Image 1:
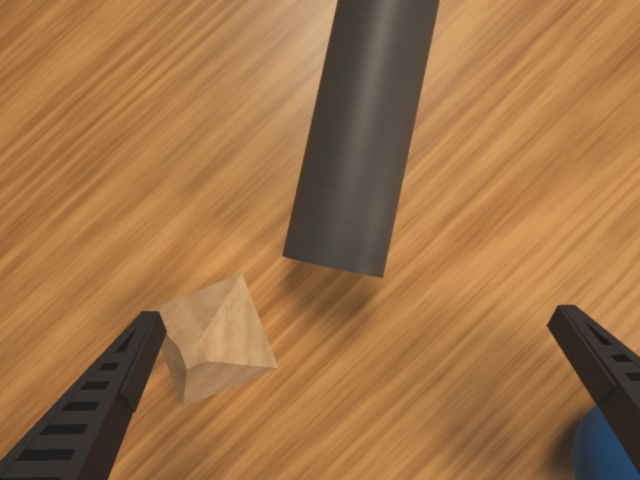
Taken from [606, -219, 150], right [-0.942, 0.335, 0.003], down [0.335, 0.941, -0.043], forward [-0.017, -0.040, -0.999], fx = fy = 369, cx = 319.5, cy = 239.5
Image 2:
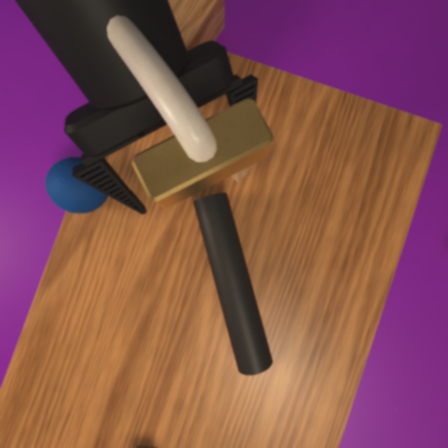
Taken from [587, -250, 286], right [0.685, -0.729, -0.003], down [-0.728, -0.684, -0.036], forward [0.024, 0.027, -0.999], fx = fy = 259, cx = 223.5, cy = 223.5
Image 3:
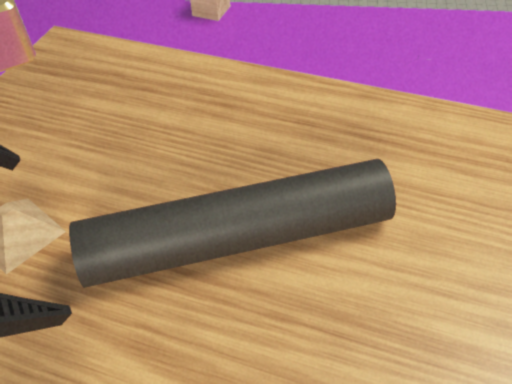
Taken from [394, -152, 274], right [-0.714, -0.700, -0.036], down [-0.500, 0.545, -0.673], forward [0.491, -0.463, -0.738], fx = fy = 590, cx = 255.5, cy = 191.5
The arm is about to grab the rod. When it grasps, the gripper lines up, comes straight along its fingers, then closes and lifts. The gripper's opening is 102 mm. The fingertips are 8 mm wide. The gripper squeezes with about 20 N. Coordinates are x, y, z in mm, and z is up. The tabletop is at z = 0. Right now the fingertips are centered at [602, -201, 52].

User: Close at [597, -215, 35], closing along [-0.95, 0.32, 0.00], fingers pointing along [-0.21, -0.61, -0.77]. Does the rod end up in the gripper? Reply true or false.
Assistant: false
